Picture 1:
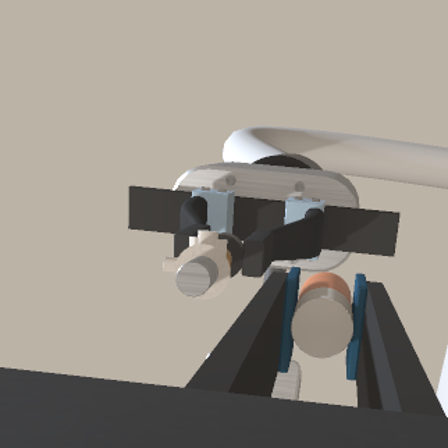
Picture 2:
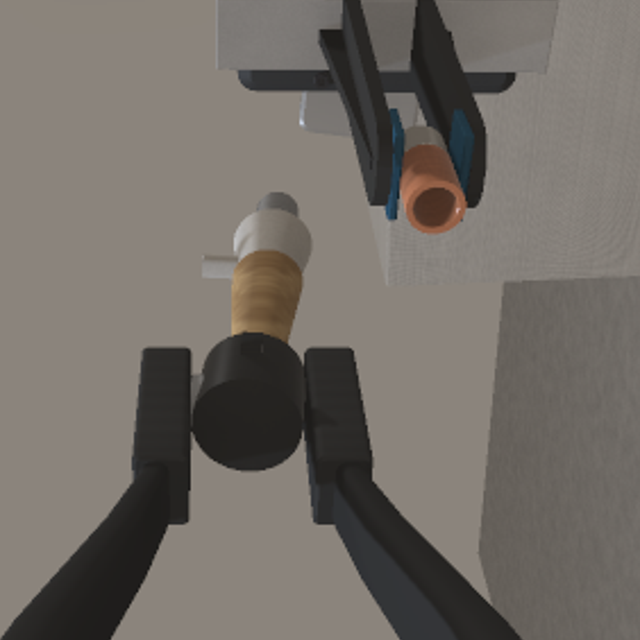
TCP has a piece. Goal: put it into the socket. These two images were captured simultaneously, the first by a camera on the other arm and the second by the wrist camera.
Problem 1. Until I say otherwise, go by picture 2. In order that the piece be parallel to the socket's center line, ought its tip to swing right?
no
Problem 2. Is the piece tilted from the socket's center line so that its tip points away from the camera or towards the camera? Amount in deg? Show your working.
If it were straight, the piece would be seen about 27° from end-on
It's seen about 23° from end-on
Its tail end leans 27 - 23 = 4° towards the camera, so its tip points away from the camera
Answer: 4° away
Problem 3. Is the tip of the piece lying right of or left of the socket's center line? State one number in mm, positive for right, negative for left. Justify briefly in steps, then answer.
Tip at (277, 210), socket at (435, 207)
Gap along the axis ≈ 0.6 mm
Pushed straight in, it lands at (277, 209)
Its miss has a component of 156.1 px left
Scale that way ≈ 4.9 px/mm
Offset = 156.1 / 4.9 = 31.9 mm
Answer: -31.9
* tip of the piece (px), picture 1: (193, 279)
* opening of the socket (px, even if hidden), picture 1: (325, 297)
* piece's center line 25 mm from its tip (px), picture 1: (206, 269)
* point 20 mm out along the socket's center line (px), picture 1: (327, 281)
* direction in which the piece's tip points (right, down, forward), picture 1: [0.01, 0.20, -0.98]
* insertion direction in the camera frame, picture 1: [-0.07, 0.27, -0.96]
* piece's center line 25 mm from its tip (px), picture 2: (270, 261)
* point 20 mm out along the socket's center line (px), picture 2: (450, 255)
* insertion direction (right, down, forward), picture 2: [0.03, -0.55, 0.83]
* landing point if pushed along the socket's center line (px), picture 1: (192, 280)
